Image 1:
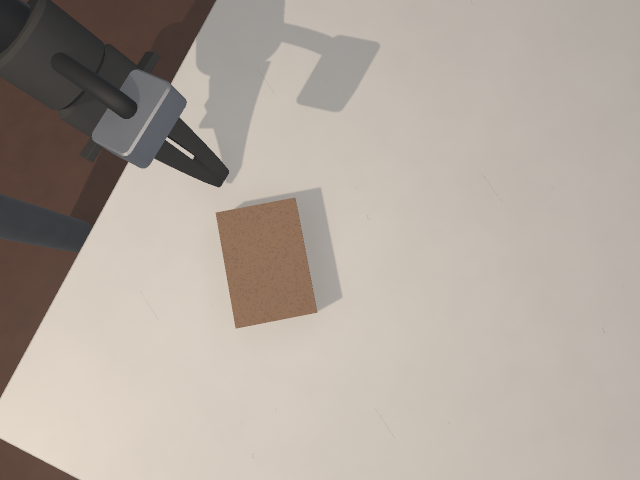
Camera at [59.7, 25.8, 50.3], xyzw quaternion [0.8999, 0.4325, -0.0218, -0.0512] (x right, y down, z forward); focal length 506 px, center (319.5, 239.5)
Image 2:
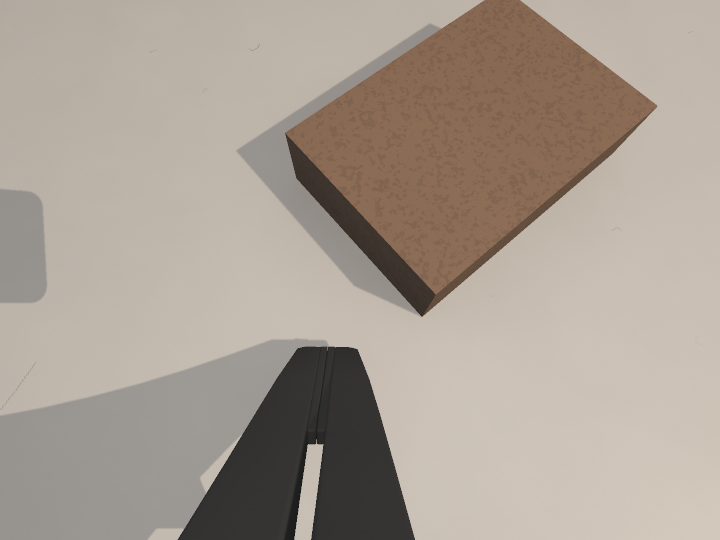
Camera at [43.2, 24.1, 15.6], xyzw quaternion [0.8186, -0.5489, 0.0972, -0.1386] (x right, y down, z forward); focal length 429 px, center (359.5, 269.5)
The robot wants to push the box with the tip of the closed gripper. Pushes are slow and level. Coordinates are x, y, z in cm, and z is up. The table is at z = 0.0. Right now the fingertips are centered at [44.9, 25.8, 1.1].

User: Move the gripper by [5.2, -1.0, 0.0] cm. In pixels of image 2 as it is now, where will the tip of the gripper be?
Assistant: [408, 232]

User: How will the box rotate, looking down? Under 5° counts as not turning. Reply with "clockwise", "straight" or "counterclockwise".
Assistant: straight

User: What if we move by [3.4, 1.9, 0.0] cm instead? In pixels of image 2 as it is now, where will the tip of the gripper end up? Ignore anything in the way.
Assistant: [317, 245]

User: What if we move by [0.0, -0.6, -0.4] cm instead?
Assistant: [343, 360]
